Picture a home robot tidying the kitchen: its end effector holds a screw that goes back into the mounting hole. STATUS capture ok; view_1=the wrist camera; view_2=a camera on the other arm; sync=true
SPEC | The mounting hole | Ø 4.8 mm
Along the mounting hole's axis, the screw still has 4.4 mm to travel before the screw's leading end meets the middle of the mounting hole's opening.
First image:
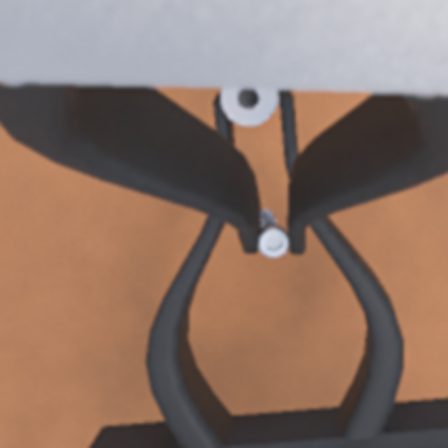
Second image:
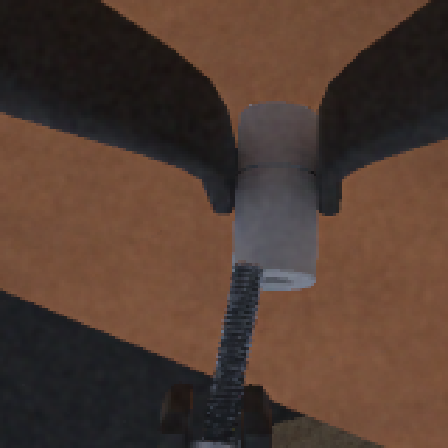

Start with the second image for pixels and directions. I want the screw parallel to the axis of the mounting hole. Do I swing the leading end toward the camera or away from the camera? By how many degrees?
0°
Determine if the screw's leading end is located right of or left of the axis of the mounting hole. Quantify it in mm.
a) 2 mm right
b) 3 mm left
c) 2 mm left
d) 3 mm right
b
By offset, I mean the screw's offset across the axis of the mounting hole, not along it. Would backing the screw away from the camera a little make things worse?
No
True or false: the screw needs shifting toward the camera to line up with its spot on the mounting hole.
False
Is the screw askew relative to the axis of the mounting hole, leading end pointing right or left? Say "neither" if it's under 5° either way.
right
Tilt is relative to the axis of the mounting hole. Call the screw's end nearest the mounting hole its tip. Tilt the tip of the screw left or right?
Left
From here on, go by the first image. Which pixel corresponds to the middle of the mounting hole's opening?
(248, 98)
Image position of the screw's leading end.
(265, 217)
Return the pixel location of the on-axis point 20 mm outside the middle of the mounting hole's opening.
(239, 103)
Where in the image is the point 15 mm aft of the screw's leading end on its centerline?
(270, 232)
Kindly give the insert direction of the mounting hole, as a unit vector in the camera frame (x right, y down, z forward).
[-0.04, -0.21, 0.98]
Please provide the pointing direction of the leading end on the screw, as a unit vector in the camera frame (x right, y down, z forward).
[-0.18, -0.21, 0.96]
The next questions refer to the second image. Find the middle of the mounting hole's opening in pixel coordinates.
(274, 282)
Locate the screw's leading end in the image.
(249, 266)
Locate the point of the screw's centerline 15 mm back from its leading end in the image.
(227, 389)
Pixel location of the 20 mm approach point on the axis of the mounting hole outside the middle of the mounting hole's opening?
(270, 419)
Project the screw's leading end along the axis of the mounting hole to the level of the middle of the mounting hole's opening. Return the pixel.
(250, 231)
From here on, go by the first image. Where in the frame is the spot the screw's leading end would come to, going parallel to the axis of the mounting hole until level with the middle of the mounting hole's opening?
(266, 213)
